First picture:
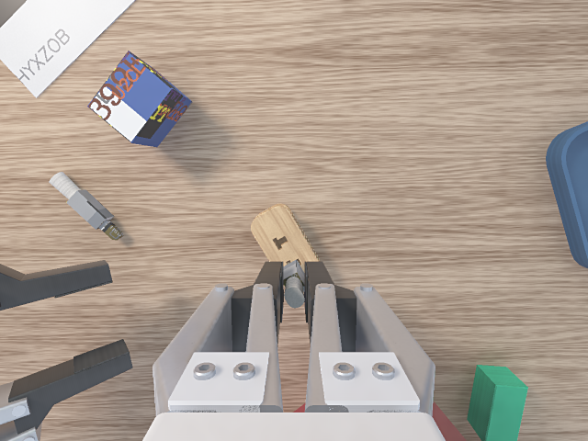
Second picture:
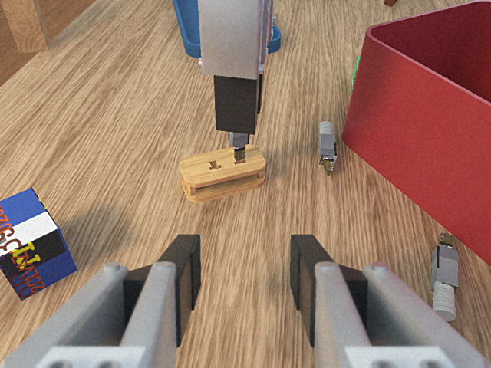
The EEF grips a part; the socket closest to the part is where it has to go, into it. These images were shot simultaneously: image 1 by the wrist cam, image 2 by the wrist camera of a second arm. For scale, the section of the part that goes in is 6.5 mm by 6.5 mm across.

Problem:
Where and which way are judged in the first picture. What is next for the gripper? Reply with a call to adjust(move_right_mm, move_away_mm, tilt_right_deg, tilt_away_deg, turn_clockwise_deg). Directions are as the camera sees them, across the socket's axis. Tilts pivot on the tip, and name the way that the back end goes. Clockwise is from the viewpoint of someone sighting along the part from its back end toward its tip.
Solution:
adjust(0.1, 0.4, 0, 0, 0)

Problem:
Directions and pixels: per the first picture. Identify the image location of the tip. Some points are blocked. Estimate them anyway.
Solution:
(294, 264)

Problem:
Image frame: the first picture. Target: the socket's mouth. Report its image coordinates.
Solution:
(294, 264)

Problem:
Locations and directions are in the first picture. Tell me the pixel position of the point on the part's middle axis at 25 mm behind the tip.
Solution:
(294, 278)

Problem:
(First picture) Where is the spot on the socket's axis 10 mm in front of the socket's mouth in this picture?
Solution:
(294, 269)

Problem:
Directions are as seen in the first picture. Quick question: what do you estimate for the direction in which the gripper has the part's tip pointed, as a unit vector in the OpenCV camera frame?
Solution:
[0.00, -0.15, 0.99]

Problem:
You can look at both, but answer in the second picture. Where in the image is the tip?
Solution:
(238, 158)

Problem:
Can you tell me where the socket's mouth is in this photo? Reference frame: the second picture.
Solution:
(238, 159)

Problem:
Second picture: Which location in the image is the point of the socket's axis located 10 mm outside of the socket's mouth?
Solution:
(239, 146)

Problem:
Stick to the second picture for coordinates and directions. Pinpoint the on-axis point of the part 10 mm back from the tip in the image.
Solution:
(238, 145)

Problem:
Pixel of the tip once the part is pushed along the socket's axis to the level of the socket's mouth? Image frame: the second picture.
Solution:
(238, 159)

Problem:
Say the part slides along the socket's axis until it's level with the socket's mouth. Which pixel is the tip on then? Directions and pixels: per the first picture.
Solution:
(294, 263)
